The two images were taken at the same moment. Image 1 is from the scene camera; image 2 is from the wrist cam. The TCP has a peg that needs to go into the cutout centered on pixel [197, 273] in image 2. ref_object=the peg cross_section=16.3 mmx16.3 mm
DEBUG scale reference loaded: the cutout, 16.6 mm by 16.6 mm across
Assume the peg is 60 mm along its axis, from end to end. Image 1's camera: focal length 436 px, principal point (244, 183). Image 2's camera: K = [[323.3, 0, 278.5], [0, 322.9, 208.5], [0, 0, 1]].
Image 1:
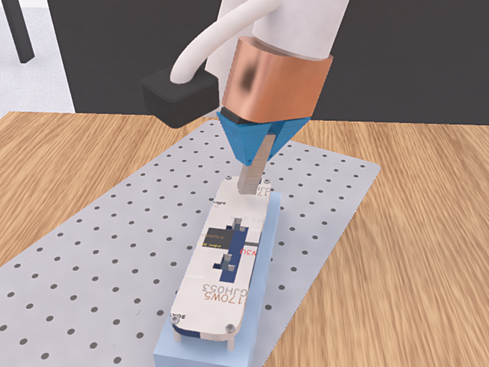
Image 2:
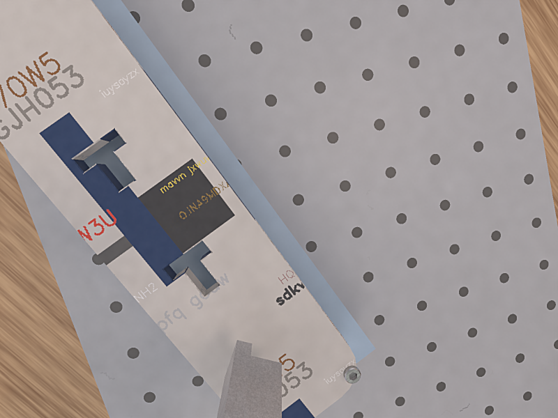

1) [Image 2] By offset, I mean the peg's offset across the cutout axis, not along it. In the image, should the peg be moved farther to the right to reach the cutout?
No
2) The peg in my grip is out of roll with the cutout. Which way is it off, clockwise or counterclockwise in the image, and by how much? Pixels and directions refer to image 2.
Counterclockwise, by 37.9°.
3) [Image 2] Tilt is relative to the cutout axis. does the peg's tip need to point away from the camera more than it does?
yes
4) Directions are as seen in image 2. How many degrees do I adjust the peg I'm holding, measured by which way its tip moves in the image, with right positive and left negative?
-5.1°
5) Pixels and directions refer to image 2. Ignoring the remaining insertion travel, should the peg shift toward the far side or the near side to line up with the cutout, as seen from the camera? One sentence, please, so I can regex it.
It should shift toward the near side.
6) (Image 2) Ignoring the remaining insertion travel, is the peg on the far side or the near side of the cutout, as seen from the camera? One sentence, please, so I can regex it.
It is on the far side.
